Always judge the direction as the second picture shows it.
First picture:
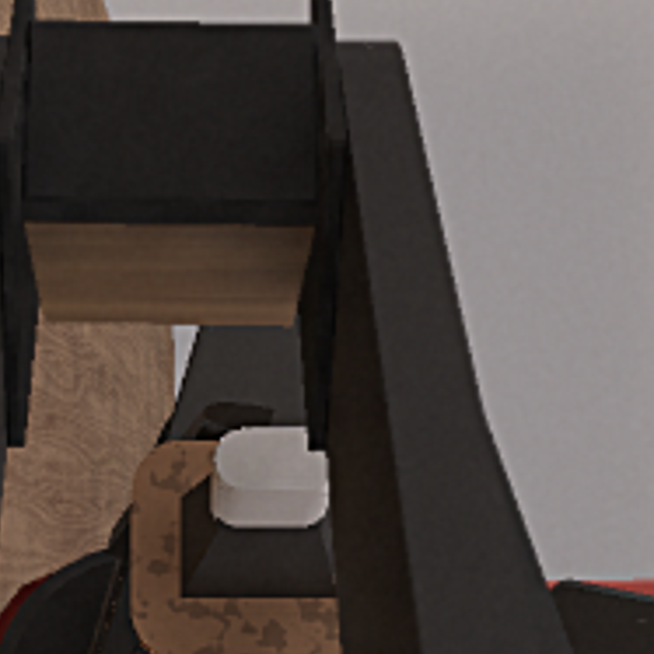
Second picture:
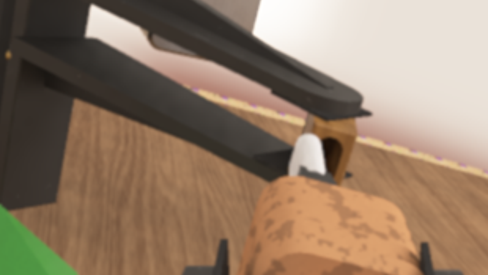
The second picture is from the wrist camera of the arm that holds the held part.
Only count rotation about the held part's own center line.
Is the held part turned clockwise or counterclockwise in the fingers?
clockwise
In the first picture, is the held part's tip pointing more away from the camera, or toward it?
toward
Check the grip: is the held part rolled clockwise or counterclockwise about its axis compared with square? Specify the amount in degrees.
16° clockwise
